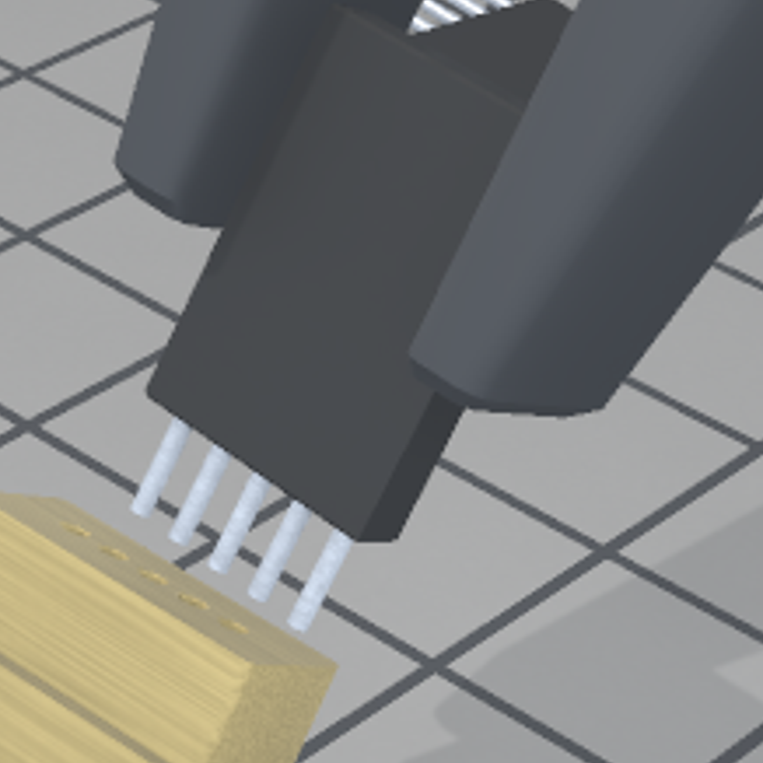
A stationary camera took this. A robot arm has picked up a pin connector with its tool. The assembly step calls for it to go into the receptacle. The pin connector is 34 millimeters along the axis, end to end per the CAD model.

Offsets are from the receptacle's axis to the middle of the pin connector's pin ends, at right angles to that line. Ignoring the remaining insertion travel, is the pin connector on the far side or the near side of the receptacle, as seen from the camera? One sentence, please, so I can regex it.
It is on the near side.
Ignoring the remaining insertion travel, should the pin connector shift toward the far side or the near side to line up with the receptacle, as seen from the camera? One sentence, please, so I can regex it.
It should shift toward the far side.
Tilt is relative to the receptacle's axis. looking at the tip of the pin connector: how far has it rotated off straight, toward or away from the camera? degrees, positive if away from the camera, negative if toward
+5°
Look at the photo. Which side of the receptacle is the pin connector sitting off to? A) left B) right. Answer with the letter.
B
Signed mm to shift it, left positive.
3.5 mm
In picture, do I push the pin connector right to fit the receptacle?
No
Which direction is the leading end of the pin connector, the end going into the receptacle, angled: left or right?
left
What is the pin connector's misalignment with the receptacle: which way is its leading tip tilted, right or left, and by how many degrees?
Left, 3 degrees
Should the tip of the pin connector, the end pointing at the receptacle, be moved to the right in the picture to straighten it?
Yes
